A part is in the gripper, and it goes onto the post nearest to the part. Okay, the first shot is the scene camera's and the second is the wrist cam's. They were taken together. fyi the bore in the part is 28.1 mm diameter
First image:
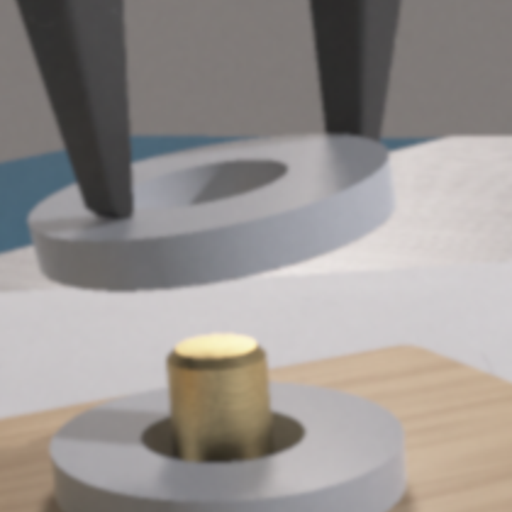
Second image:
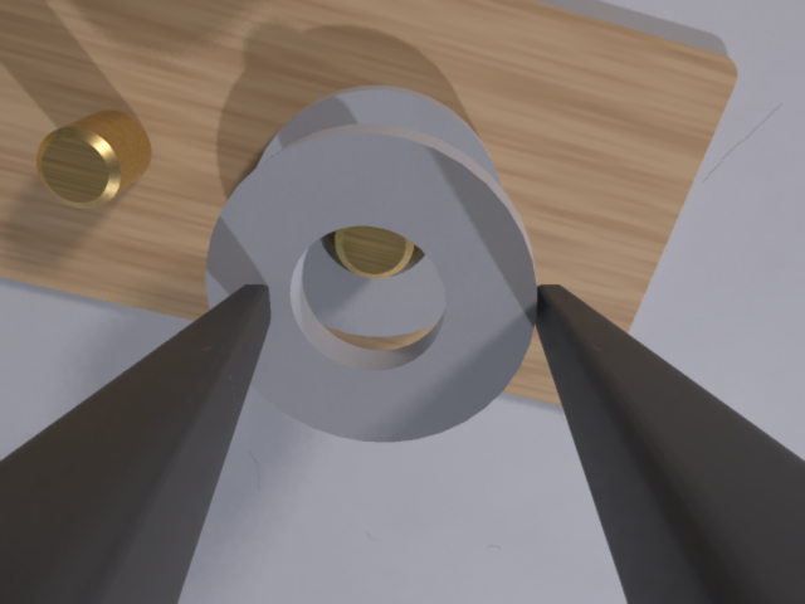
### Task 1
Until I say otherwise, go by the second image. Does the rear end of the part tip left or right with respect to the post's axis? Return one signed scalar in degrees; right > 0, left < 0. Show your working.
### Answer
Leading end at [374, 283]
10 mm back along its center line: [365, 305]
If it were straight, that would be at [372, 305]
The difference has a component of 7.6 px left
At about 5.69 px/mm, that's 7.6 / 5.69 = 1.3 mm
Its rear end leans asin(1.3 / 10) = 7° that way, so its leading end points right
So: -7
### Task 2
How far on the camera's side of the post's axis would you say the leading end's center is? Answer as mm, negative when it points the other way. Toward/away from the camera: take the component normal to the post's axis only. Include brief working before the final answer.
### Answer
The second image: leading end at [374, 283], post at [374, 244]
The first image: leading end at [212, 230], post at [215, 346]
Let g be the gap along the axis, d the offset away from the second image's camera, and s the offset to the right in the second image
s ≈ 0.9 mm
In the second image it looks 7.3 mm out along the axis: 0.34 g + 0.94 d - 0.01 s = 7.3
In the first image it looks 19.3 mm out along the axis: 0.96 g - 0.23 d + 0.14 s = 19.3
Solving: g = 20.1 mm, d = 0.5 mm
So: -0.5
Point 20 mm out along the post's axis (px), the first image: [205, 231]
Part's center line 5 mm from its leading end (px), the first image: [206, 201]
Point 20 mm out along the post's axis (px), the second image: [370, 280]
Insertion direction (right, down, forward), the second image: [0.00, -0.41, 0.91]
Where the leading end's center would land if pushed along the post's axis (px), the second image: [378, 247]
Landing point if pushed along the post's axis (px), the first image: [221, 345]
